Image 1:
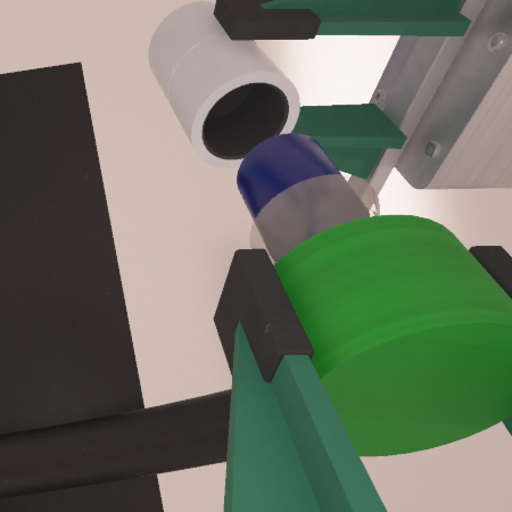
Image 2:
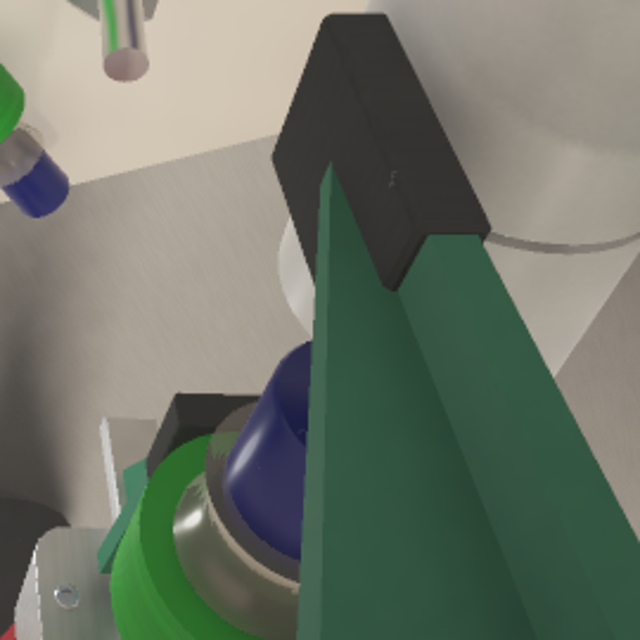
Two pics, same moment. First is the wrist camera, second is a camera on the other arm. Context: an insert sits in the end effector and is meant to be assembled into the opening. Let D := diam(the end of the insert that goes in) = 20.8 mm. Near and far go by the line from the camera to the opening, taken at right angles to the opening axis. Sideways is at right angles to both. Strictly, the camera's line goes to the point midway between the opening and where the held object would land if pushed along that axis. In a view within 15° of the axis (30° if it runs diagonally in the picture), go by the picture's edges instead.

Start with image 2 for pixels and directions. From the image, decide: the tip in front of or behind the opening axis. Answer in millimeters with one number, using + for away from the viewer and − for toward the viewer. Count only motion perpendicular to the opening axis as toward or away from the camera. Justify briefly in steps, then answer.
Image 2: tip at (359, 406), opening at (418, 290)
Image 1: tip at (278, 168), opening at (244, 123)
Let g be the gap along the axis, d the offset away from image 2's camera, and s the offset to the right in image 2
s ≈ -0.1 mm
In image 2 it looks 16.1 mm out along the axis: 0.71 g - 0.71 d = 16.1
In image 1 it looks 0.3 mm across the axis (right is positive): -1.0 d - 0.08 s = 0.3
Solving: g = 22.4 mm, d = -0.3 mm
Final answer: -0.3
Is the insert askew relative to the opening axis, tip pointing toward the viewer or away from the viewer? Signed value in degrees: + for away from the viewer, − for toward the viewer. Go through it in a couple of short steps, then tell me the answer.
Tip at (359, 406)
50 mm back along its center line: (251, 565)
If it were straight, that would be at (266, 591)
The difference has a component of 13.8 px away from the viewer
At about 5.74 px/mm, that's 13.8 / 5.74 = 2.4 mm
Its back end leans asin(2.4 / 50) = 3° that way, so its tip points toward the viewer
Final answer: -3
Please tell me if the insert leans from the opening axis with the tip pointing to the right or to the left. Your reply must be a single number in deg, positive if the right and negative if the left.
4
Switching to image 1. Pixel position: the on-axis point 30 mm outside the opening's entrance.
(289, 187)
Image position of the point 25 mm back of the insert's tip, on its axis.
(316, 232)
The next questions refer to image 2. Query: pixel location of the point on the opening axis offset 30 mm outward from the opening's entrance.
(344, 438)
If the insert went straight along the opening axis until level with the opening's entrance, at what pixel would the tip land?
(416, 291)
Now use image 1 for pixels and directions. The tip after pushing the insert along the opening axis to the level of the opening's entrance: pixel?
(245, 122)
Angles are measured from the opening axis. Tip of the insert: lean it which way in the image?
Left
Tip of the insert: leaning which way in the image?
Right
